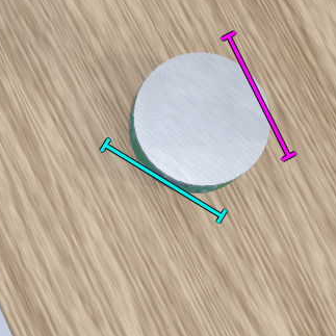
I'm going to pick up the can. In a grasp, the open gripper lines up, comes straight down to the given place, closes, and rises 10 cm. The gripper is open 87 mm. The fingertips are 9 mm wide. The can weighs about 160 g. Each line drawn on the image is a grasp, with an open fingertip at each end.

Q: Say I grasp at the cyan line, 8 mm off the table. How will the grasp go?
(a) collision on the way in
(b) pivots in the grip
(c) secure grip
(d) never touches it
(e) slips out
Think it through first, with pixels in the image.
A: Open fingertips: (105, 145) and (221, 216)
Way in: clear.
The fingers overlap it by 27 mm from their tips.
They meet a corner or a slope.
That's too steep for friction to hold.
Answer: e
